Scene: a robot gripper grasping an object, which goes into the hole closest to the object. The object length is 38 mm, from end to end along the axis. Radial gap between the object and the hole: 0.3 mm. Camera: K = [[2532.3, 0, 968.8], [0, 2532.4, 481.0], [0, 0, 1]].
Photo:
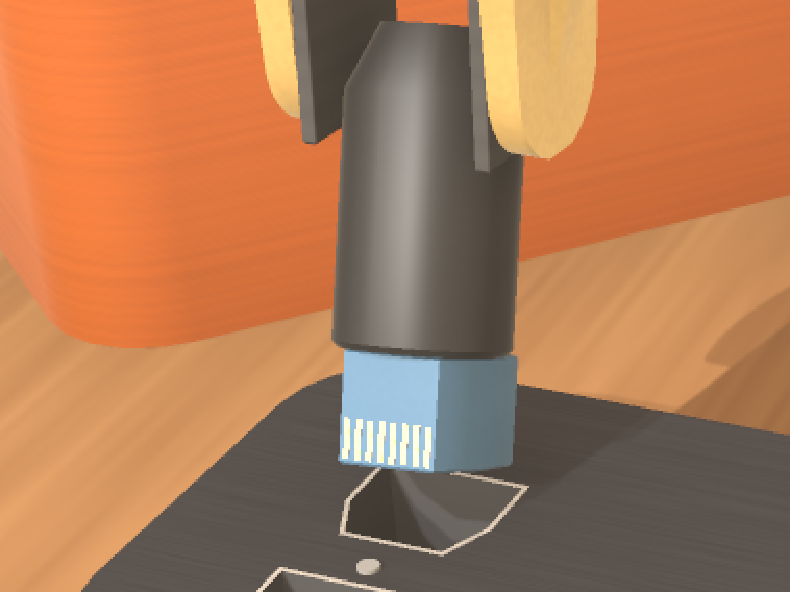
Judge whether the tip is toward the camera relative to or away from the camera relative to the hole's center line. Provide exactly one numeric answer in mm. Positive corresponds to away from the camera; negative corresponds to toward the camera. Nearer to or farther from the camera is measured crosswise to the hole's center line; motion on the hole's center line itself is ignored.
0.0

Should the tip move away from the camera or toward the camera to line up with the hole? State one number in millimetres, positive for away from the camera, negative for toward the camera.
0.0

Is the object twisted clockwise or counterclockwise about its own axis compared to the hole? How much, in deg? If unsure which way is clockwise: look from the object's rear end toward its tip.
0°

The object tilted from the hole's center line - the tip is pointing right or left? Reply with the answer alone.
Left

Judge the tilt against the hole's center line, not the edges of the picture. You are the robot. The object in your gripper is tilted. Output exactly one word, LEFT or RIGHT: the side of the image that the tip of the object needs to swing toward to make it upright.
RIGHT

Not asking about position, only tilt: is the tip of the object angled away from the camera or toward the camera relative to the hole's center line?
Toward
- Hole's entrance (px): [424, 507]
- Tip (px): [417, 463]
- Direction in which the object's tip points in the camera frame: [-0.08, 0.99, 0.11]
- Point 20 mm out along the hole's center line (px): [404, 311]
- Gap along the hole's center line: 4.7 mm
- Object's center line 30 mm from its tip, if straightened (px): [385, 154]
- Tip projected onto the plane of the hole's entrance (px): [421, 508]
